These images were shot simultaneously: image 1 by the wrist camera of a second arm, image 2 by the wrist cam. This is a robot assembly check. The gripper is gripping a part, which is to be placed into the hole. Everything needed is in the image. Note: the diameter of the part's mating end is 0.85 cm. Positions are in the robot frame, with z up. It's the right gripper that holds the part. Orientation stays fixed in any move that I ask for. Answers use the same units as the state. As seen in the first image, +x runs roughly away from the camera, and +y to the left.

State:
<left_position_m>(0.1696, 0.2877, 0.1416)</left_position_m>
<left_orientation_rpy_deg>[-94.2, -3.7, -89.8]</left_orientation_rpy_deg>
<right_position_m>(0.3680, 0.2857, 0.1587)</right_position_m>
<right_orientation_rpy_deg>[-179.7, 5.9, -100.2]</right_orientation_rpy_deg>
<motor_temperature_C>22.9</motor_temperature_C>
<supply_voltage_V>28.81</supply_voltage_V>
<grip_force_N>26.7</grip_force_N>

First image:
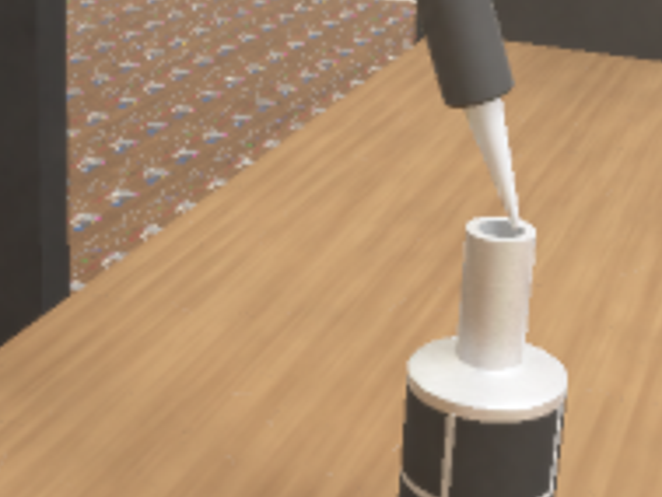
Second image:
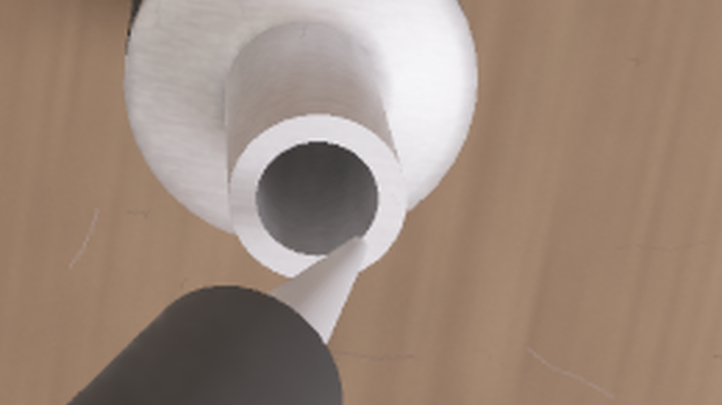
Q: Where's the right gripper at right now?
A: (0.3680, 0.2857, 0.1587)
